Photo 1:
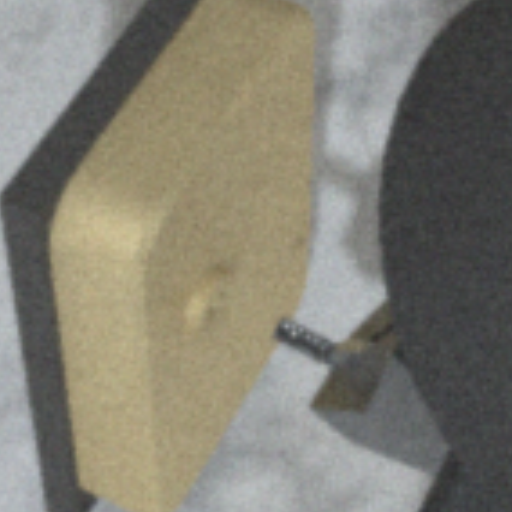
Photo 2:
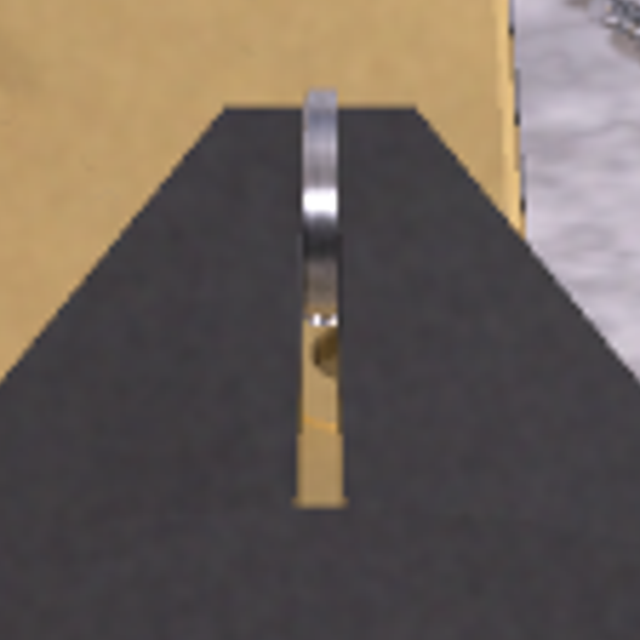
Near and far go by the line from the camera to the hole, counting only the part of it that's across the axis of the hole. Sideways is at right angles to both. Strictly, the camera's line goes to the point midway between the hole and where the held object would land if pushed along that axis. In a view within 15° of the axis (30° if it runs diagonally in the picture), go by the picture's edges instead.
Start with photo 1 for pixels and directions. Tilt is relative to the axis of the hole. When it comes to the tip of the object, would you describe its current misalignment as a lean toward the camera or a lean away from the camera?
Toward
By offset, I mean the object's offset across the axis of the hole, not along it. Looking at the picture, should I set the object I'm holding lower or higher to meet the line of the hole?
lower
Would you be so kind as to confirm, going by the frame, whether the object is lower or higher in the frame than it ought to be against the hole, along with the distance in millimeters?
Higher, 1.1 mm
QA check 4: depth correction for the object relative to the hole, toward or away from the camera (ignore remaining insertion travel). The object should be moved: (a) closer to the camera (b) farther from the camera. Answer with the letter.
a
